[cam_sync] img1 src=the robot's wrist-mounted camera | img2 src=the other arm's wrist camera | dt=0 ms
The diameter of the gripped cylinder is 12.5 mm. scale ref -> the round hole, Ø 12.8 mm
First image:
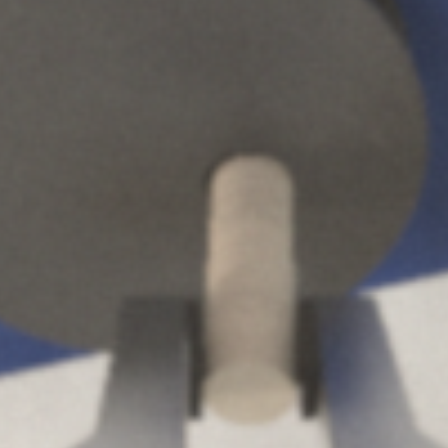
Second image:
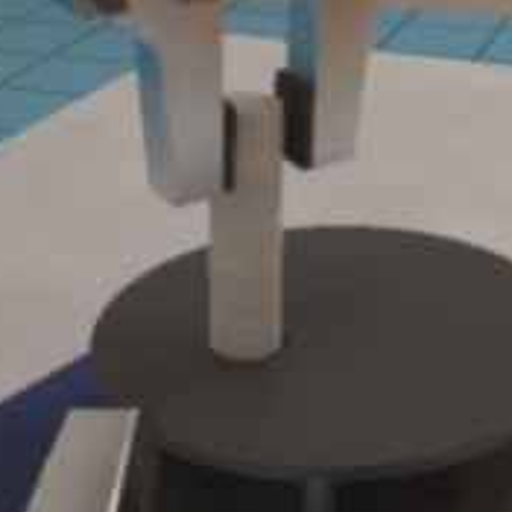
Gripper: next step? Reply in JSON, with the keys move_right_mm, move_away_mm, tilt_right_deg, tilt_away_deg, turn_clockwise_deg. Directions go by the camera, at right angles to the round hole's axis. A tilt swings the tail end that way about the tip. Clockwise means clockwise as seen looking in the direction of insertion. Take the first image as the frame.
{"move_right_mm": -1.3, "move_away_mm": -0.3, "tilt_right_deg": 3, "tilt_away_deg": 0, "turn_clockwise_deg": 0}

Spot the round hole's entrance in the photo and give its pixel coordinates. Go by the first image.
[243, 183]

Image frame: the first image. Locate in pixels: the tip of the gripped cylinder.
[251, 186]

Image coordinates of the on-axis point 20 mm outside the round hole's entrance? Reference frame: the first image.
[248, 267]

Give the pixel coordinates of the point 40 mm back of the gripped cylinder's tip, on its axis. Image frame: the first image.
[249, 370]

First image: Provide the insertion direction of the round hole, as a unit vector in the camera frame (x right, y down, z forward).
[-0.01, -0.61, 0.79]

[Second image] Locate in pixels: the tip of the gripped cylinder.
[246, 341]

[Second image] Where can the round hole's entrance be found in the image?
[253, 342]

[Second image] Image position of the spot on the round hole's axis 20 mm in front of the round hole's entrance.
[247, 241]

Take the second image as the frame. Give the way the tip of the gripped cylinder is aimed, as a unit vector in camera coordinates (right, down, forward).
[-0.03, 0.91, 0.42]

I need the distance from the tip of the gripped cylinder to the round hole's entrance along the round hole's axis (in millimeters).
0.5 mm

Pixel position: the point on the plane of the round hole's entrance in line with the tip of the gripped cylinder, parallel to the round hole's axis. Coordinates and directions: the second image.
[246, 344]

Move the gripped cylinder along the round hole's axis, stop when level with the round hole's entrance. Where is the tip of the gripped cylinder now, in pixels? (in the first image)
[251, 184]
